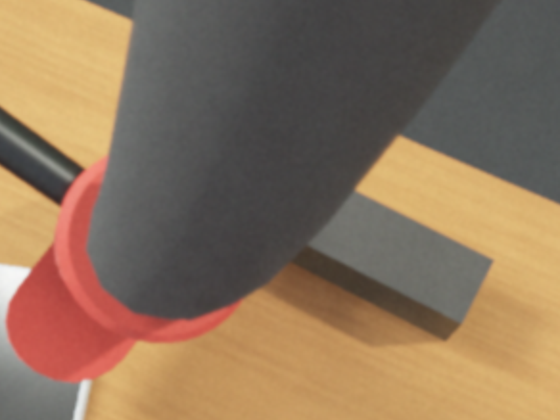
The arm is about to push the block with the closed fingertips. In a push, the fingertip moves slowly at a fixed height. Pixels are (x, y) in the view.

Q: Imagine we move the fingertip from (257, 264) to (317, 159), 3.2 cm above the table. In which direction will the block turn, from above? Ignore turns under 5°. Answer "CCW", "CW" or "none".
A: CW
